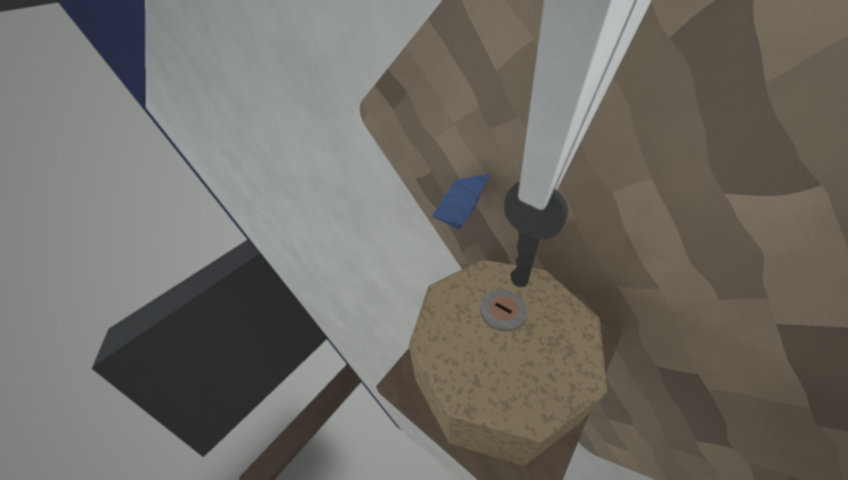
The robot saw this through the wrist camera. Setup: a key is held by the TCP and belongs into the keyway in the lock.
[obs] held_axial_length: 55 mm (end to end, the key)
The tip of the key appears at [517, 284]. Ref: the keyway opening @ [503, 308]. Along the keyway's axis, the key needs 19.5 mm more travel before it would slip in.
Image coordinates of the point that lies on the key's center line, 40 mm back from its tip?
[532, 218]
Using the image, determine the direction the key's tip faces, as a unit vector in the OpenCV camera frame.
[0.06, 0.71, 0.70]
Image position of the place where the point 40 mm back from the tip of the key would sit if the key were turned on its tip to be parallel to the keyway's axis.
[532, 218]
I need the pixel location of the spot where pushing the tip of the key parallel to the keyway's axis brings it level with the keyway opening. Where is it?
[511, 308]
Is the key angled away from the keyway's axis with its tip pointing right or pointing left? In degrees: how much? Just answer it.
0°
